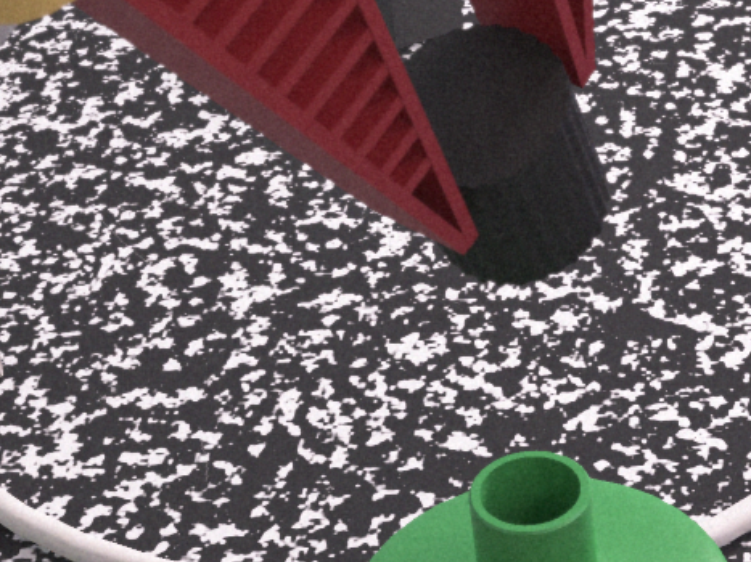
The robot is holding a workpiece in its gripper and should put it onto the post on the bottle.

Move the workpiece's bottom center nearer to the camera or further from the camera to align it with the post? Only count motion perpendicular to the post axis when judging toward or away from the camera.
nearer
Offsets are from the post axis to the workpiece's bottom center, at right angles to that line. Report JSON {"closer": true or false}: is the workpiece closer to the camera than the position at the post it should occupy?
{"closer": false}
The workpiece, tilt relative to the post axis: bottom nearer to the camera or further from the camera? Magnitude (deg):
further, 23°
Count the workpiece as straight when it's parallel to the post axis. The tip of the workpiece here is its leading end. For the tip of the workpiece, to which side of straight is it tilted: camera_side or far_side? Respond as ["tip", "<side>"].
["tip", "far_side"]
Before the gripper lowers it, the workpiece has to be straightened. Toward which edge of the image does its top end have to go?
Right
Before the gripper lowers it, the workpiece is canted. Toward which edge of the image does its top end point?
Left
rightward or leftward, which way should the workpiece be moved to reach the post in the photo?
leftward
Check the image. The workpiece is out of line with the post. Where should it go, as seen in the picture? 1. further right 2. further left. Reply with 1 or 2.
2
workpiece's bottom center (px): (520, 206)
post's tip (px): (530, 490)
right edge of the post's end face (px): (591, 484)
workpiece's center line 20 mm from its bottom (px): (479, 116)
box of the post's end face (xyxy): [468, 449, 591, 533]
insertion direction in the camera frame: [0.04, 0.81, 0.59]
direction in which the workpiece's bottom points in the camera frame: [0.19, 0.49, 0.85]
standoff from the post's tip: 41.5 mm
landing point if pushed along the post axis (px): (544, 465)
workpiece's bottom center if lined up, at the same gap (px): (504, 229)
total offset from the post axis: 5.1 mm
